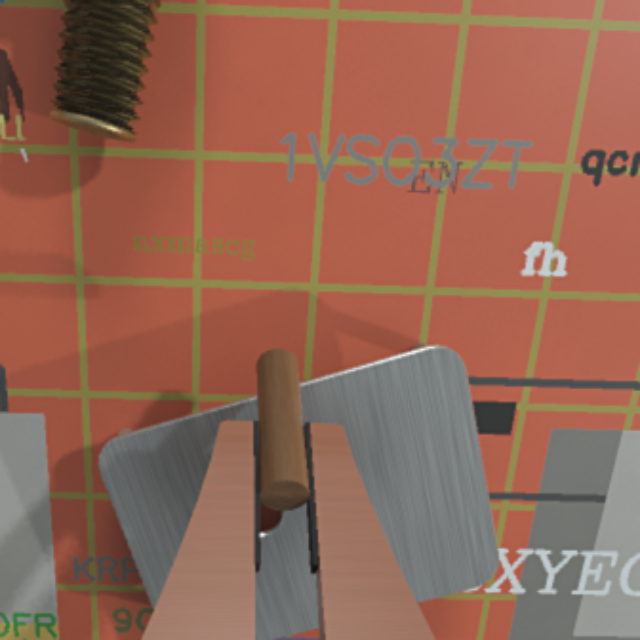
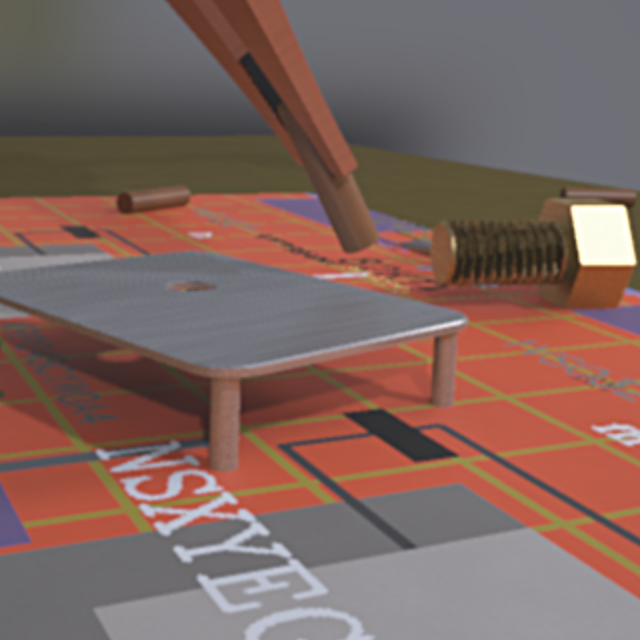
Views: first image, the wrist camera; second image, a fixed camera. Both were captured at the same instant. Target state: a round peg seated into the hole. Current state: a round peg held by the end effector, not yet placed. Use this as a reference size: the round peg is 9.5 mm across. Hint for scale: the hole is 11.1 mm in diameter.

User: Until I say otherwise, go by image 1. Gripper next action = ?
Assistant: Tilt the round peg's back end 7 deg right and 28 deg towards the camera, pivoting on its tip. Move the round peg 11.0 mm left and 40.9 mm away from the camera. Then slide it straight in.
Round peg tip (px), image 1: [276, 364]
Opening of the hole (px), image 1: [262, 515]
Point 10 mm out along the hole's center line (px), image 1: [264, 532]
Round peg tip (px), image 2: [361, 243]
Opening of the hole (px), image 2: [191, 285]
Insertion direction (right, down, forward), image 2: [-0.05, 0.99, 0.13]
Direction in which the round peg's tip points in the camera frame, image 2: [0.39, 0.86, 0.34]
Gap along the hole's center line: 8.4 mm
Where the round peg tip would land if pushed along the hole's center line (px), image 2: [359, 277]
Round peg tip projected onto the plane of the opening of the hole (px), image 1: [274, 357]

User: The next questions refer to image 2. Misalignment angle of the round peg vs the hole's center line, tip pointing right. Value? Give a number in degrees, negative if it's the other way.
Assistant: 26

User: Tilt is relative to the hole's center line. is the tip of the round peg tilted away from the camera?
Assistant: yes

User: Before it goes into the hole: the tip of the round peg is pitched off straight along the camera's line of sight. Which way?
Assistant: Away from the lens
